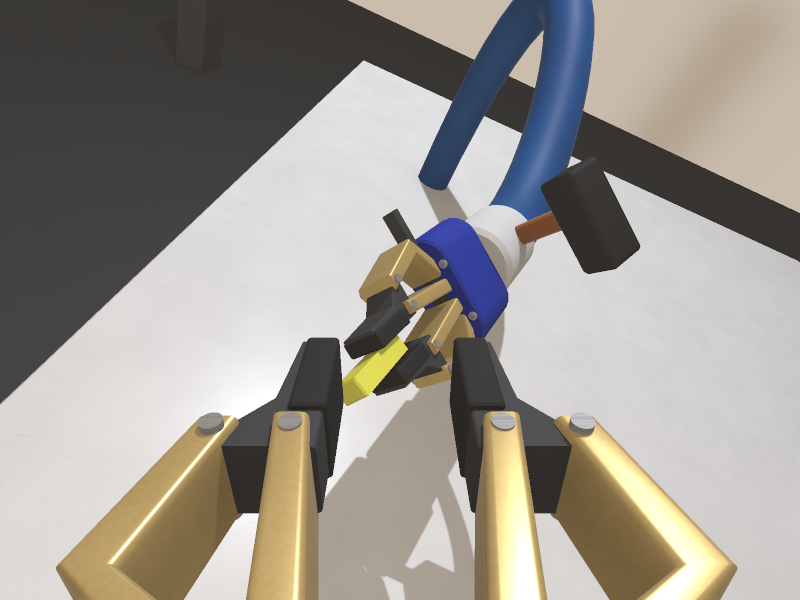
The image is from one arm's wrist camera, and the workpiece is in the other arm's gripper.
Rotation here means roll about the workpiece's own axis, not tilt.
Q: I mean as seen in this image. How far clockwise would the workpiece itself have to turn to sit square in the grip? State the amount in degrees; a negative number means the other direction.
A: 7
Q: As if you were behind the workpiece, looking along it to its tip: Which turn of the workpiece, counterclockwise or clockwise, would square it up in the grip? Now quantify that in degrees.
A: 7° counterclockwise
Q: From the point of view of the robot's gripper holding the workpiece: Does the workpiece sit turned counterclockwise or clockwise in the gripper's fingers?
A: clockwise
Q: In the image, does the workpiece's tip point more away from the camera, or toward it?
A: toward
